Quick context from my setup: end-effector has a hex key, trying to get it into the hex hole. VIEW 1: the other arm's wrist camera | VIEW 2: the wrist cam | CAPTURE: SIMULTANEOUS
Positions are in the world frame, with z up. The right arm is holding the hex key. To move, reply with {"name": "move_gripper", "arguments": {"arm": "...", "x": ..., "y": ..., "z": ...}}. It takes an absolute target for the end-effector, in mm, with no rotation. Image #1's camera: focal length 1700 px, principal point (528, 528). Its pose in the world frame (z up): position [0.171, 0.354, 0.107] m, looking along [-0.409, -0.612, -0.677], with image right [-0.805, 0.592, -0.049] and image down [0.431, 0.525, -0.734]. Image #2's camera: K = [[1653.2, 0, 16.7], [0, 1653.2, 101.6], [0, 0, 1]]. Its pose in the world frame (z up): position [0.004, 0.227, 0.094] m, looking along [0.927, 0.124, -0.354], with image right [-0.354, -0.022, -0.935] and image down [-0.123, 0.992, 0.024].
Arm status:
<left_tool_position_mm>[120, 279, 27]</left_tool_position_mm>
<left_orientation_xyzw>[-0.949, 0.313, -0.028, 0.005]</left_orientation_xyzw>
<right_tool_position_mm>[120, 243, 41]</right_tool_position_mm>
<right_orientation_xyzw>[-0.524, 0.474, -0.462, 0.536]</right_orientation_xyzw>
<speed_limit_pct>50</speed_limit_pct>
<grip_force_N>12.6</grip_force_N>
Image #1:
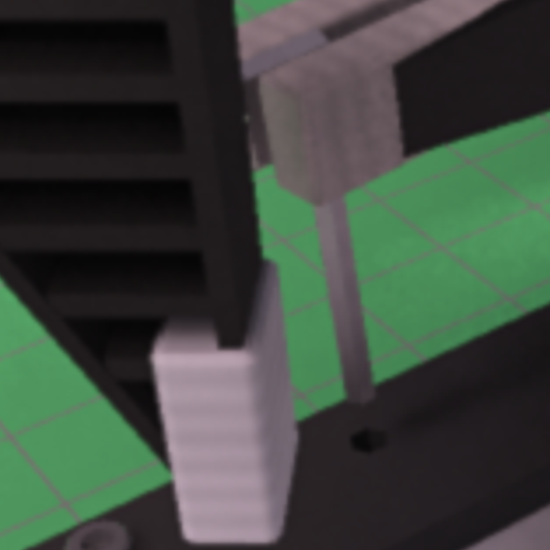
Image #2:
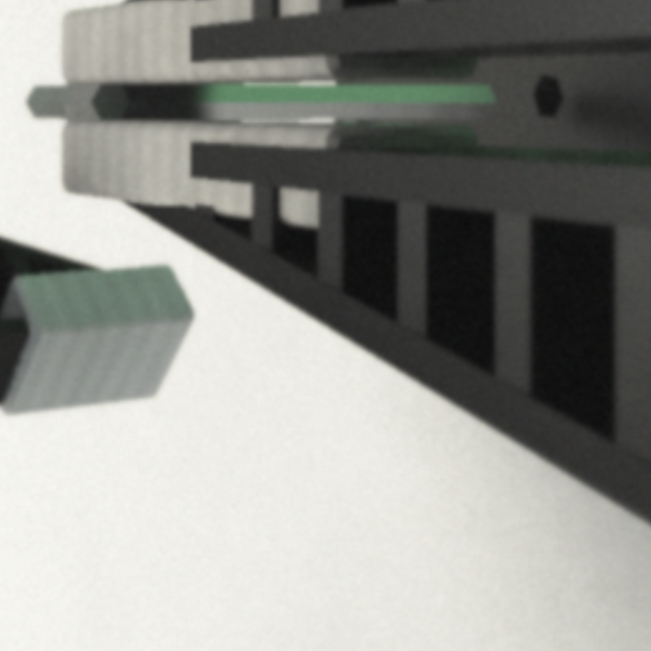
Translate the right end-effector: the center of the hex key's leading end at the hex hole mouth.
{"name": "move_gripper", "arguments": {"arm": "right", "x": 120, "y": 243, "z": 35}}
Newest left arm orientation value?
[-0.949, 0.313, -0.028, 0.005]
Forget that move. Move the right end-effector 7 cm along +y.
{"name": "move_gripper", "arguments": {"arm": "right", "x": 120, "y": 313, "z": 41}}
